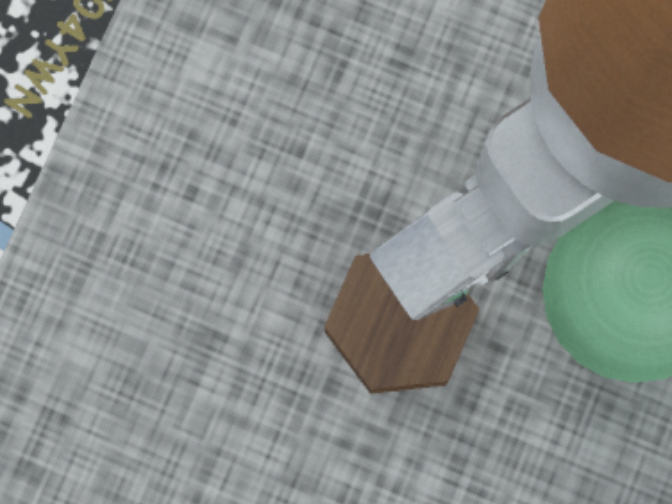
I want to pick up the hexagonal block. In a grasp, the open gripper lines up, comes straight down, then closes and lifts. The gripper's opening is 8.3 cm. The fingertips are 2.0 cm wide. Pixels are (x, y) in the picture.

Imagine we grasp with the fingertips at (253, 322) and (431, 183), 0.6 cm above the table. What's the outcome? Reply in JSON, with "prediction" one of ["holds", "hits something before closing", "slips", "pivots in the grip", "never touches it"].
{"prediction": "slips"}
